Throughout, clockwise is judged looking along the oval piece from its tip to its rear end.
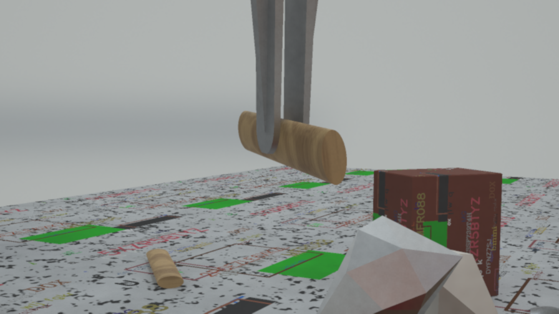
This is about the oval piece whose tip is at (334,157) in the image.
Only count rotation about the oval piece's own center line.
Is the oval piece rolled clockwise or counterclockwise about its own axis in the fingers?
Counterclockwise
